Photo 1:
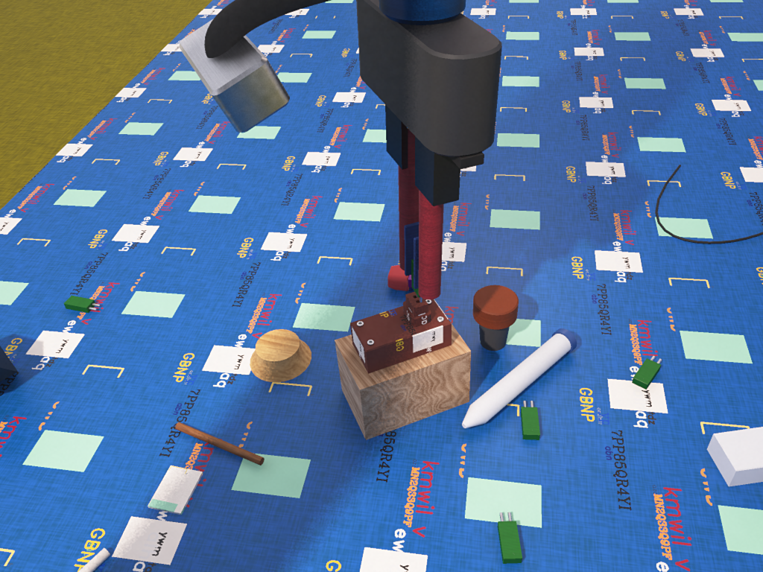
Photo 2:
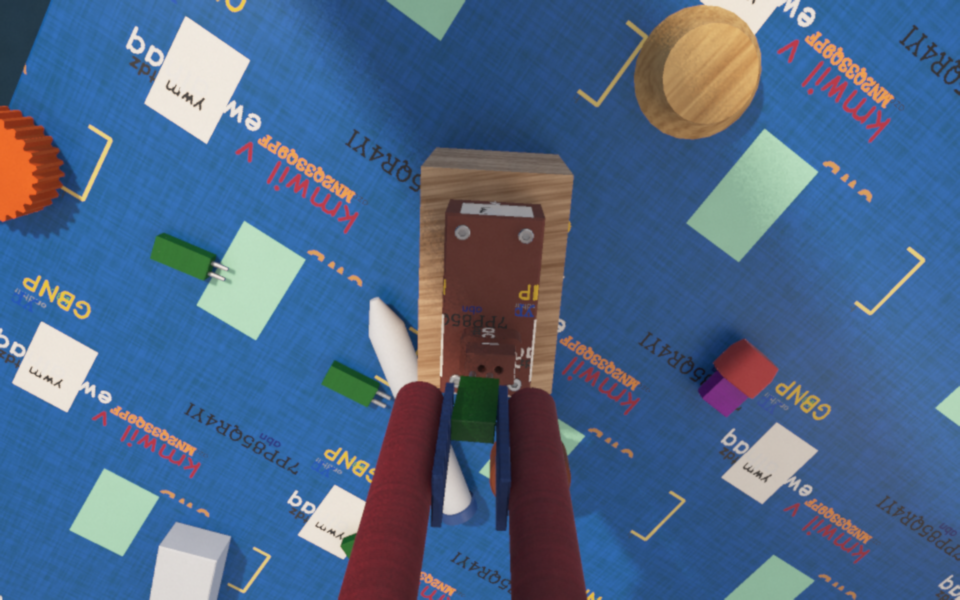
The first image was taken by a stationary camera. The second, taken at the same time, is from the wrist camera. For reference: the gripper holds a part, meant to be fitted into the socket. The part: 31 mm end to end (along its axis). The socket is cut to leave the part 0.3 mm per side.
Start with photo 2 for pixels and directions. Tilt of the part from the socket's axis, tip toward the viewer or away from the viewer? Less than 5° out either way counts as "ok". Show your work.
Tip at (481, 374)
30 mm back along its center line: (472, 429)
If it were straight, that would be at (478, 430)
The difference has a component of 0.1 px toward the viewer
At about 3.44 px/mm, that's 0.1 / 3.44 = 0.0 mm
Its tail end leans asin(0.0 / 30) = 0° that way
Answer: ok
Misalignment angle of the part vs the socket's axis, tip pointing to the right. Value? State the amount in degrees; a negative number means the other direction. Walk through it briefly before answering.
Tip at (481, 374)
30 mm back along its center line: (472, 429)
If it were straight, that would be at (478, 430)
The difference has a component of 5.6 px to the left
At about 3.98 px/mm, that's 5.6 / 3.98 = 1.4 mm
Its tail end leans asin(1.4 / 30) = 3° that way, so its tip points to the right
Answer: 3
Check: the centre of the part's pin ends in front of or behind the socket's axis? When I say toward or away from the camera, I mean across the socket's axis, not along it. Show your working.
Photo 2: tip at (481, 374), socket at (489, 369)
Photo 1: tip at (419, 298), socket at (416, 298)
Let g be the gap along the axis, d the offset away from photo 2's camera, and s the offset to the right in photo 2
s ≈ -2.5 mm
In photo 2 it looks 1.5 mm out along the axis: 0.45 g + 0.89 d + 0.01 s = 1.5
In photo 1 it looks -0.1 mm out along the axis: 0.74 g + 0.27 d + 0.61 s = -0.1
Solving: g = 1.6 mm, d = 0.9 mm
Answer: behind
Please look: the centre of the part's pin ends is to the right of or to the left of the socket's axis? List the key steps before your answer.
Tip at (481, 374), socket at (489, 369)
Gap along the axis ≈ 1.6 mm
Pushed straight in, it lands at (481, 372)
Its miss has a component of 8.4 px to the left
Scale that way ≈ 3.34 px/mm
Offset = 8.4 / 3.34 = 2.5 mm
Answer: left
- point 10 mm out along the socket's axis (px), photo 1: (416, 287)
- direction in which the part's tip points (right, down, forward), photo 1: [0.04, 0.73, 0.68]
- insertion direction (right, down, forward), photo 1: [0.06, 0.76, 0.65]
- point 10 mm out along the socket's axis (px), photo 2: (489, 385)
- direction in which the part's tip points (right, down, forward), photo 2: [0.06, -0.35, 0.94]
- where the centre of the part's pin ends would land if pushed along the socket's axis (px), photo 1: (419, 300)
